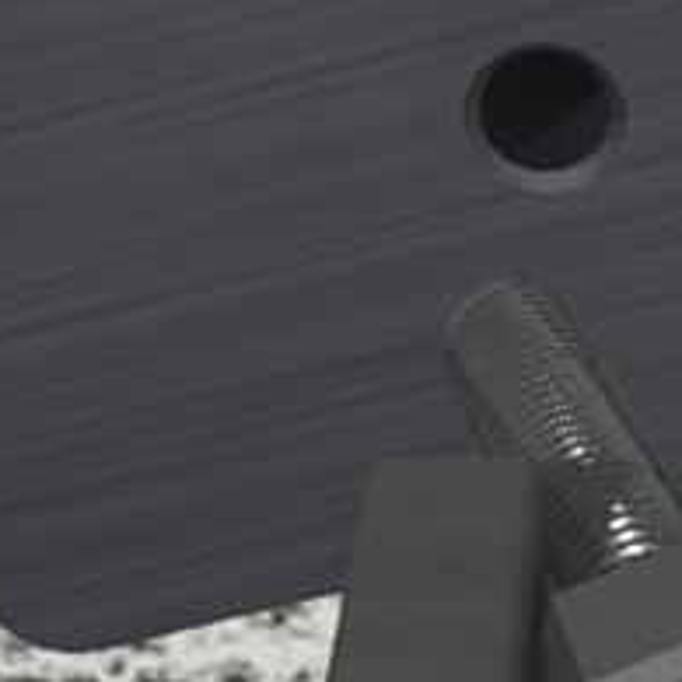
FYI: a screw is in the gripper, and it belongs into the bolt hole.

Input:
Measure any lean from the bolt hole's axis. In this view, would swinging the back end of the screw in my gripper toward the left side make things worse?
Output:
No

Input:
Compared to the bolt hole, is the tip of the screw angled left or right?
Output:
Left.

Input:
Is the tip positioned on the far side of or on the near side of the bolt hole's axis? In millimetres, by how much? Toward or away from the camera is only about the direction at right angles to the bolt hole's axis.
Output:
far side, 4.6 mm

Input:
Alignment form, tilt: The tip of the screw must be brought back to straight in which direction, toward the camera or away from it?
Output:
The tip must be brought back 12° toward the camera.
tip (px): (510,344)
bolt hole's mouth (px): (544,118)
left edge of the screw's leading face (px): (443,340)
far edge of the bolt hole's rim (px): (535,178)
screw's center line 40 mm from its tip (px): (634,600)
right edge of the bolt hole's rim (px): (610,127)
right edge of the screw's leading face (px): (577,348)
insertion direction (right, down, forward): [0.00, -0.31, 0.95]

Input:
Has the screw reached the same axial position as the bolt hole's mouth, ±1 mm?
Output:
no
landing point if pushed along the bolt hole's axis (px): (536,169)
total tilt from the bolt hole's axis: 17 deg
